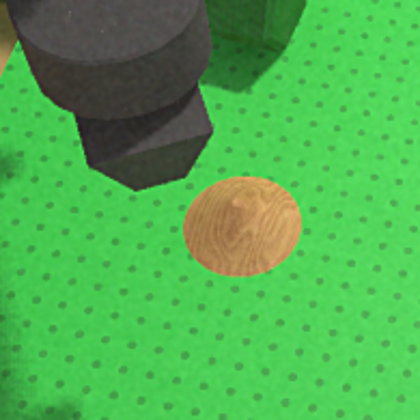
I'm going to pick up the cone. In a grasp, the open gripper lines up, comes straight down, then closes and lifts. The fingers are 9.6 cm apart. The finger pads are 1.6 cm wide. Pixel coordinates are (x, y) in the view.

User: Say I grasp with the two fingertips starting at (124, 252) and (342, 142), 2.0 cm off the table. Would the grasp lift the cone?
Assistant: No.
